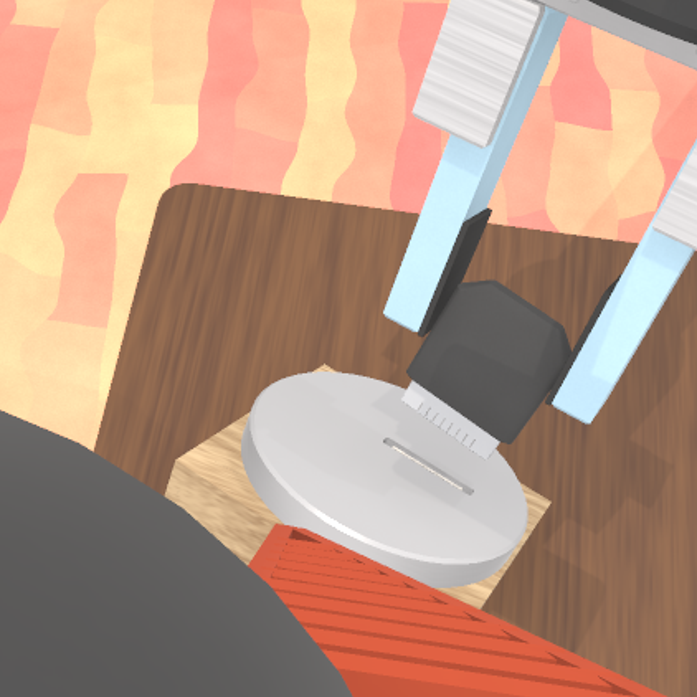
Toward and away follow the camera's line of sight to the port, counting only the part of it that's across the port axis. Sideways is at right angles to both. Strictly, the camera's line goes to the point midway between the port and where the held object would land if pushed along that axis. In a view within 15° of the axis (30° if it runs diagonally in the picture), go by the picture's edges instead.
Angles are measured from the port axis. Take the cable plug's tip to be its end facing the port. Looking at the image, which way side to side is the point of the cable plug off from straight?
Left

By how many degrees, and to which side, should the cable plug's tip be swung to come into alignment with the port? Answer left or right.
5.2 degrees, right

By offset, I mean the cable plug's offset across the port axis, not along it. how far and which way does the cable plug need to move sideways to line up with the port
1.0 mm right

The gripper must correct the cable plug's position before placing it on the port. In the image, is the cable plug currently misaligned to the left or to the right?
To the left

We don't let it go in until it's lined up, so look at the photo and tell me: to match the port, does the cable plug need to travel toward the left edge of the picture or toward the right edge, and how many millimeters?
Toward the right edge, 1.0 mm

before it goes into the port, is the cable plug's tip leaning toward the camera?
yes

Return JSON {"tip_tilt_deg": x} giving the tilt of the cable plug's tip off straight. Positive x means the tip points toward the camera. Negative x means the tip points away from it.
{"tip_tilt_deg": 3.6}
